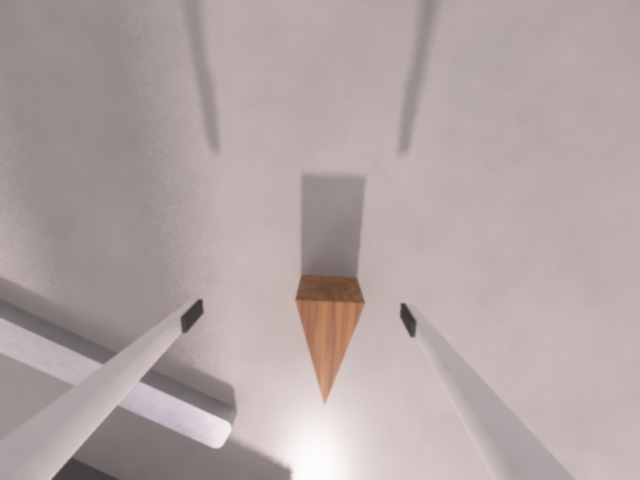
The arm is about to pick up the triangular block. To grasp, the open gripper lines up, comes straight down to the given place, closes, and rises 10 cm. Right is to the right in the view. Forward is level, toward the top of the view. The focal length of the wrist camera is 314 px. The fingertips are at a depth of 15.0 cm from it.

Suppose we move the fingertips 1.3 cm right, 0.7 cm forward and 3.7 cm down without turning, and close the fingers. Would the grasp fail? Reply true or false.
true

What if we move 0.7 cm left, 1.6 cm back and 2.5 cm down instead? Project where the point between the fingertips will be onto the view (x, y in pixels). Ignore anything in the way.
(291, 316)

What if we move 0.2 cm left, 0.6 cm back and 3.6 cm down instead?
(301, 291)

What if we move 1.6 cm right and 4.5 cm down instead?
(333, 277)

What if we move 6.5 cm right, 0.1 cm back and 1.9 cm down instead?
(425, 296)

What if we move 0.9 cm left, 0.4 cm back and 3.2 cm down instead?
(290, 290)

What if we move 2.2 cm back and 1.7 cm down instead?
(304, 331)

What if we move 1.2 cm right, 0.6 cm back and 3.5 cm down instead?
(325, 293)
